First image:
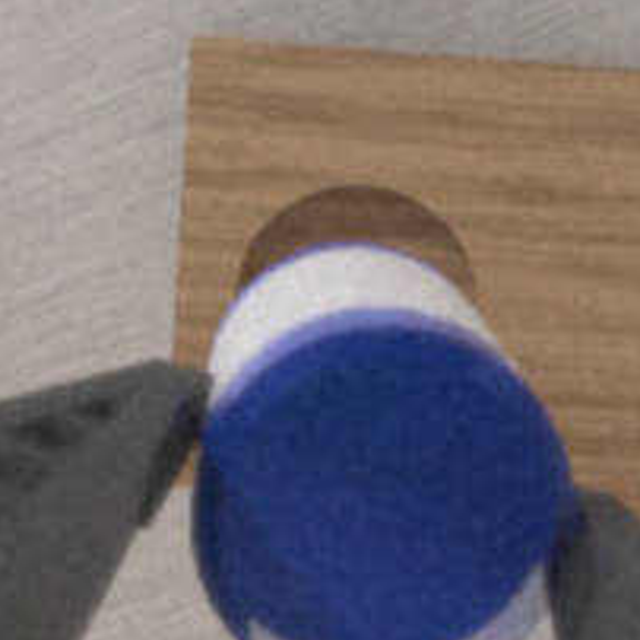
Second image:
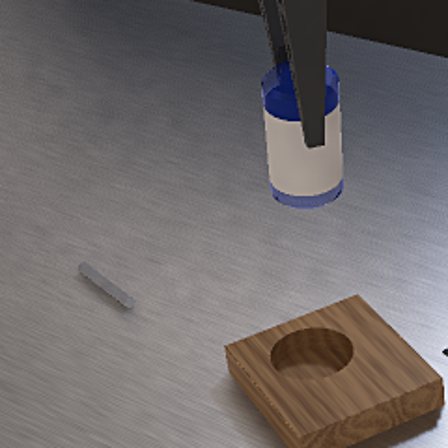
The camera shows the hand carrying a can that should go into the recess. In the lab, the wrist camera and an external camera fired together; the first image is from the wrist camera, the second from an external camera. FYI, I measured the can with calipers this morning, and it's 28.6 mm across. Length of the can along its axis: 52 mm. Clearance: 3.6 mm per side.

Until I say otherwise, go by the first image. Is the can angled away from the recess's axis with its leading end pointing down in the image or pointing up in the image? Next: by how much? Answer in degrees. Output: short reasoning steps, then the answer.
Leading end at x=350, y=379
50 mm back along its center line: x=384, y=517
If it were straight, that would be at x=319, y=517
The difference has a component of 0.4 px down in the image
At about 13.32 px/mm, that's 0.4 / 13.32 = 0.0 mm
Its tail end leans asin(0.0 / 50) = 0° that way
=> 0°
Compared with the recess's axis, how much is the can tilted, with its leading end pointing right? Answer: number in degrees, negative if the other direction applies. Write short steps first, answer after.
Leading end at x=350, y=379
50 mm back along its center line: x=384, y=517
If it were straight, that would be at x=319, y=517
The difference has a component of 65.0 px right
At about 13.58 px/mm, that's 65.0 / 13.58 = 4.8 mm
Its tail end leans asin(4.8 / 50) = 6° that way, so its leading end points left
=> -6
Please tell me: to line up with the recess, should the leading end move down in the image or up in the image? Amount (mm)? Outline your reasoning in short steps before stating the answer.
Leading end at x=350, y=379, recess at x=356, y=306
Gap along the axis ≈ 80.0 mm
Pushed straight in, it lands at x=375, y=268
Its miss has a component of 38.4 px up in the image
Scale that way ≈ 6.82 px/mm
Offset = 38.4 / 6.82 = 5.6 mm
=> Down, 5.6 mm
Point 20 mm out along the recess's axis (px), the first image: x=349, y=330
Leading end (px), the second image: x=307, y=190
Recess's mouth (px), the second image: x=311, y=353
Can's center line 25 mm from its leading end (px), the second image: x=303, y=137
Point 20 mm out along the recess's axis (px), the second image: x=307, y=315
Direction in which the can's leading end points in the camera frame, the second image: [0.07, 0.78, 0.62]
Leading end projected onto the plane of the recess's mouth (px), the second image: x=326, y=351
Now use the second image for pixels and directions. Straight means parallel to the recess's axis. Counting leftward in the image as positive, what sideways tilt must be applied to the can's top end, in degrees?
3°
